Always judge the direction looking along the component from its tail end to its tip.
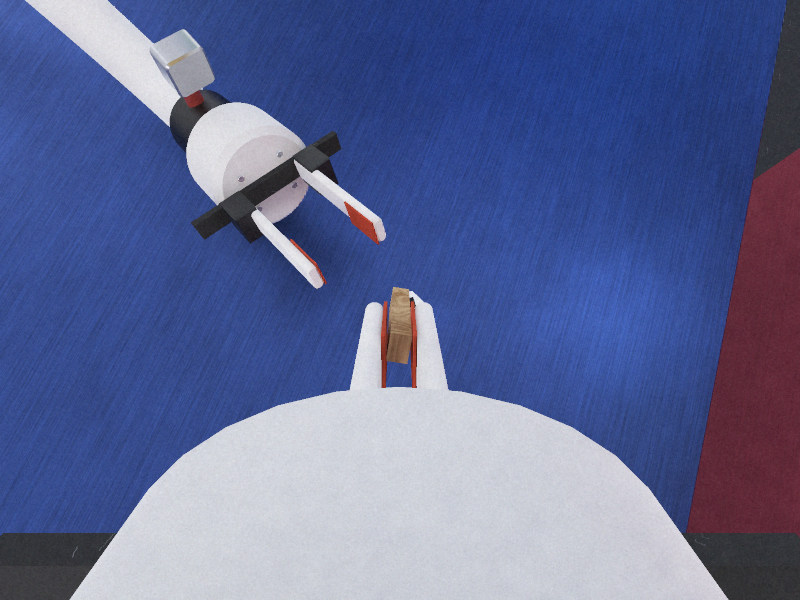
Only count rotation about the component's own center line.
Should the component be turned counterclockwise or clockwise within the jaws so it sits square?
Counterclockwise

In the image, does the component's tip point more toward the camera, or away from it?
Away

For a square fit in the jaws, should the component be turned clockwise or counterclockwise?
Counterclockwise
